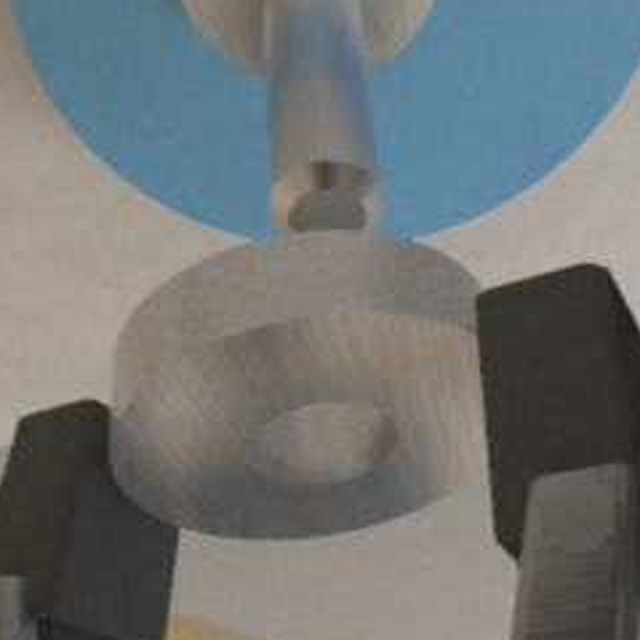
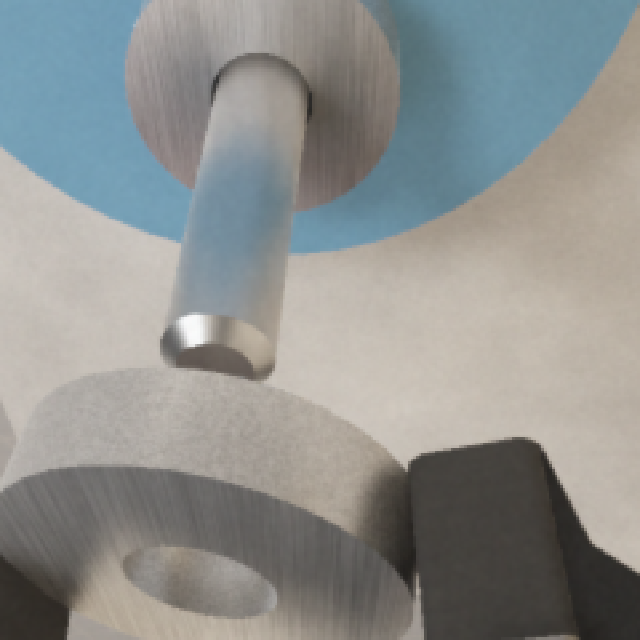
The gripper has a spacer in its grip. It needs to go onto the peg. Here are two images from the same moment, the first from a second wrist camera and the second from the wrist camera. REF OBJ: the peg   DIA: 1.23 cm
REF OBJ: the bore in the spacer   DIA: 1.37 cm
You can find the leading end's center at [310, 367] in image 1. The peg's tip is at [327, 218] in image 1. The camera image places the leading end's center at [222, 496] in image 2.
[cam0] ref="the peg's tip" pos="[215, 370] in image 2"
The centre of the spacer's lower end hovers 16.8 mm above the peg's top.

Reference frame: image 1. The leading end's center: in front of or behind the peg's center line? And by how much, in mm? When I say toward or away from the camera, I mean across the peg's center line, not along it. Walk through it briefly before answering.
Image 1: leading end at [310, 367], peg at [327, 218]
Image 2: leading end at [222, 496], peg at [215, 370]
Let g be the gap along the axis, d the offset away from image 1's camera, and s the offset to the right in image 1
s ≈ -2.7 mm
In image 1 it looks 14.0 mm out along the axis: 0.71 g + 0.7 d + 0.02 s = 14.0
In image 2 it looks 11.1 mm out along the axis: 0.77 g - 0.64 d + 0.01 s = 11.1
Solving: g = 16.9 mm, d = 2.9 mm
Answer: 2.9 mm behind

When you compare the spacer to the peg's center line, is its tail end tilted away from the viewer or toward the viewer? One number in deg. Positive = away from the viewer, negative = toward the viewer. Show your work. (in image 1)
If it were straight, the spacer would be seen about 56° from end-on
It's seen about 54° from end-on
Its tail end leans 56 - 54 = 2° toward the viewer, so its leading end points away from the viewer
Answer: -2

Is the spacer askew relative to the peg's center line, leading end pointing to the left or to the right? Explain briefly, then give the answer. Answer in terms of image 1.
Leading end at [310, 367]
10 mm back along its center line: [325, 457]
If it were straight, that would be at [314, 460]
The difference has a component of 10.5 px to the right
At about 11.29 px/mm, that's 10.5 / 11.29 = 0.9 mm
Its tail end leans asin(0.9 / 10) = 5° that way, so its leading end points to the left
Answer: left
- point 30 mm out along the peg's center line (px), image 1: [347, 475]
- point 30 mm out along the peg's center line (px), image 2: [168, 639]
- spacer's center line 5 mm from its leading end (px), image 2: [210, 544]
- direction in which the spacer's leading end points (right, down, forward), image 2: [0.19, -0.84, 0.50]
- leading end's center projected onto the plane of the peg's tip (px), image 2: [244, 356]
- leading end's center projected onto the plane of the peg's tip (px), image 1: [303, 238]

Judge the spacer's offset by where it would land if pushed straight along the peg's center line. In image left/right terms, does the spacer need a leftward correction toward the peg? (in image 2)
Yes

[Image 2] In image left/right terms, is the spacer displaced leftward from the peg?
No

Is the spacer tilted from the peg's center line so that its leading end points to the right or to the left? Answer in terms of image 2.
right

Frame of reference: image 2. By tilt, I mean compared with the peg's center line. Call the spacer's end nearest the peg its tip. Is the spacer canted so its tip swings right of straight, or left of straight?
Right
